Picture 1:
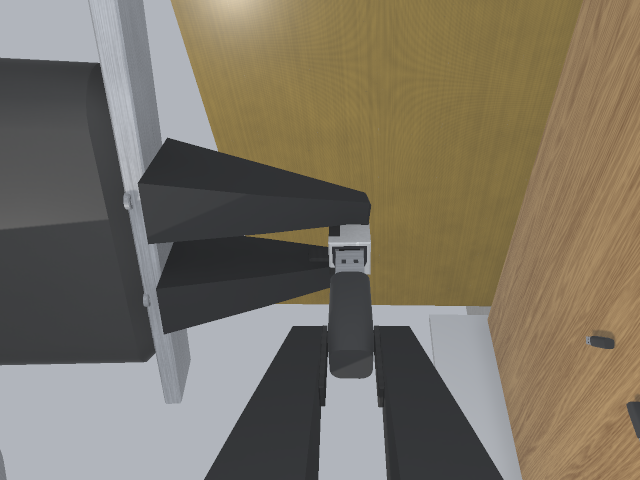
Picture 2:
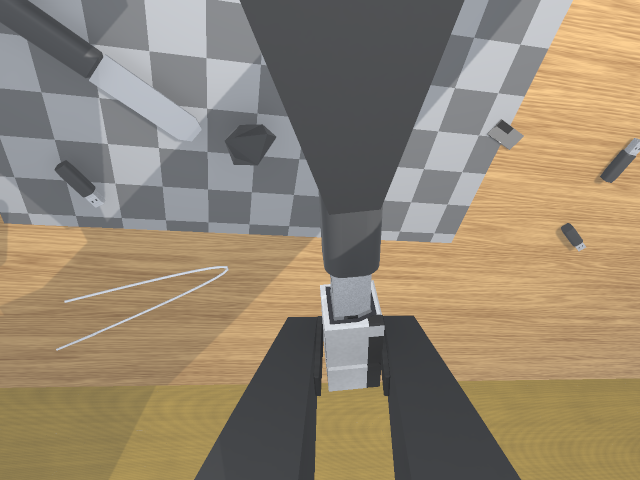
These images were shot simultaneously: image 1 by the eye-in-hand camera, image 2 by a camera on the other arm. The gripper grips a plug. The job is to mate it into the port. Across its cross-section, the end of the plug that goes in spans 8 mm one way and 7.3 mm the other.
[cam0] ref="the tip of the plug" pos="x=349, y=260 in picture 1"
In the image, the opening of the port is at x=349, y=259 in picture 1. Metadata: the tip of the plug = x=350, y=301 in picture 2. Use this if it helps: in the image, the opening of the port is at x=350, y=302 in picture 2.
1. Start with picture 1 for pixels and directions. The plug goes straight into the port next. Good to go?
Yes. It's lined up and straight, so push it straight in.

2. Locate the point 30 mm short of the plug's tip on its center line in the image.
x=350, y=332

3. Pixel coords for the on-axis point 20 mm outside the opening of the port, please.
x=350, y=303

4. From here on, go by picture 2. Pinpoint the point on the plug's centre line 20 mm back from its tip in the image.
x=350, y=225

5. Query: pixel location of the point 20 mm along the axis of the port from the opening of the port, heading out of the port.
x=350, y=227

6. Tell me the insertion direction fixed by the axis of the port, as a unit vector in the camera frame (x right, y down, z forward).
[0.05, 0.76, 0.64]

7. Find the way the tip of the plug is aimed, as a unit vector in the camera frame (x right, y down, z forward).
[0.05, 0.76, 0.64]

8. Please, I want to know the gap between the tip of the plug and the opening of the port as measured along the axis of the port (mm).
0.5 mm

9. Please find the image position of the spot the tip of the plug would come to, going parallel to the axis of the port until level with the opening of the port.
x=350, y=302

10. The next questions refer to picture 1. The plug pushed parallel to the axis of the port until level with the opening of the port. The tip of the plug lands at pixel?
x=349, y=259
